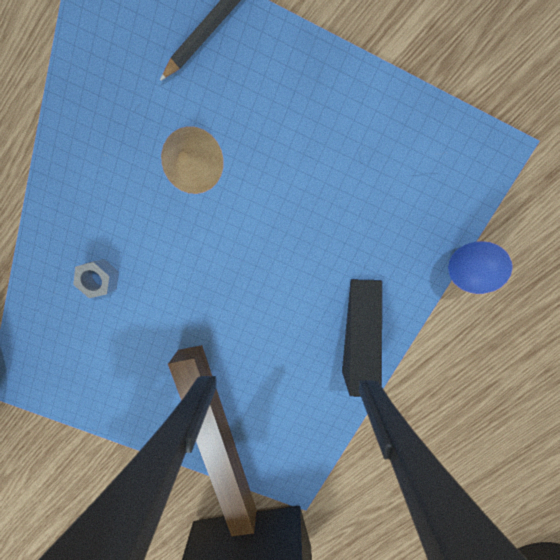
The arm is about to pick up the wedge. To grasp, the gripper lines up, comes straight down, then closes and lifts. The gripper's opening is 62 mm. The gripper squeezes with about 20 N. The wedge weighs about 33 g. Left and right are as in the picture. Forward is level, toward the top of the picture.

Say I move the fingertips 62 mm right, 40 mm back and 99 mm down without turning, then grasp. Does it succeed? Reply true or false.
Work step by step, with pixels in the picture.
Open fingertips: (325, 350) and (403, 352)
Their height above the table: 11 mm
Way in: clear.
The fingers overlap it by 14 mm from their tips.
Width at the pads: 23 mm
Once gripped, the pads press on it head-on.
Weight: about 33 g
Center of mass: (362, 347), 4 mm horizontally from the middle of where it's gripped
The pads can hold that.
Answer: true

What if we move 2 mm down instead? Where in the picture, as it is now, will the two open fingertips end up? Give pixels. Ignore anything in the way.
(217, 378) and (358, 382)

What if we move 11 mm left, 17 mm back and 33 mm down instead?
(212, 372) and (322, 375)

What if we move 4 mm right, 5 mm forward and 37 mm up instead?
(199, 438) and (402, 445)

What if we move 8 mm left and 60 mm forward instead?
(186, 245) and (348, 248)
